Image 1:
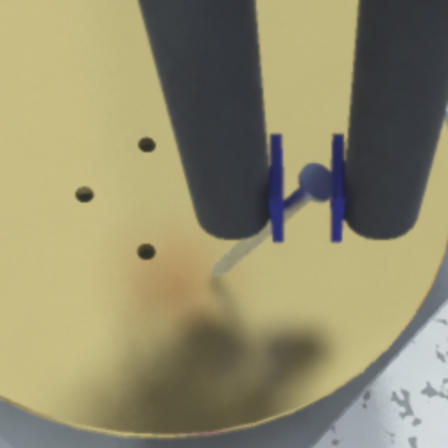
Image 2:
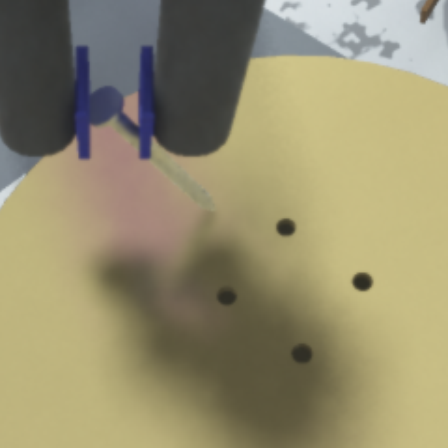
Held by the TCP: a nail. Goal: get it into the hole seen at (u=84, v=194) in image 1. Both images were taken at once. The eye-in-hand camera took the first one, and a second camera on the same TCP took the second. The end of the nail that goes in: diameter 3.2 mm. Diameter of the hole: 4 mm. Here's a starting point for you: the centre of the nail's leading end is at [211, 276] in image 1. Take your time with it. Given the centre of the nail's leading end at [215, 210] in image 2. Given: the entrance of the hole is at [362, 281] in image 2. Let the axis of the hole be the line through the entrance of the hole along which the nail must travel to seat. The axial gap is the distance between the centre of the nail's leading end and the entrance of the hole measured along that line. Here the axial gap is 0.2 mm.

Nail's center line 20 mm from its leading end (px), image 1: [251, 240]
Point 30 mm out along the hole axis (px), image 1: [69, 111]
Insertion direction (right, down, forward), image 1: [-0.17, 0.29, 0.94]
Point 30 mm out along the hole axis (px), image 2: [382, 221]
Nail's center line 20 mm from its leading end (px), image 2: [172, 170]
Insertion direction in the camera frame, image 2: [0.17, 0.30, 0.94]
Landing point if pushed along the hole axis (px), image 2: [215, 210]
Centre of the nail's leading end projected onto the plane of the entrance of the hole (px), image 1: [211, 276]

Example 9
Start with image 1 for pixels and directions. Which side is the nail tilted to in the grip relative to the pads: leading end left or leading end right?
Left

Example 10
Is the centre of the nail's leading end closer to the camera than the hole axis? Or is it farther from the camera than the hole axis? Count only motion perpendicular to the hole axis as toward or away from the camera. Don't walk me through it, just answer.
Closer

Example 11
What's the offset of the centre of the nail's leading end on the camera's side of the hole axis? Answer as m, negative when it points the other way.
0.0200

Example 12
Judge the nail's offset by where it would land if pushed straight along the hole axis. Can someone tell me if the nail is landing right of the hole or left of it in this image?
It's landing right of it.

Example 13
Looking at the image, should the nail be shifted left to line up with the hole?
Yes

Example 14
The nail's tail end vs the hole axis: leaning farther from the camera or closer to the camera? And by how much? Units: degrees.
2.7° closer

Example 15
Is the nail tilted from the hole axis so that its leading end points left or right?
Left

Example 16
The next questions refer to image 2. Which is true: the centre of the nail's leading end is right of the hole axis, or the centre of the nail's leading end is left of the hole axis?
Left

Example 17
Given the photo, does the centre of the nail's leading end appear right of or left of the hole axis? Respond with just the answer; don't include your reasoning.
Left
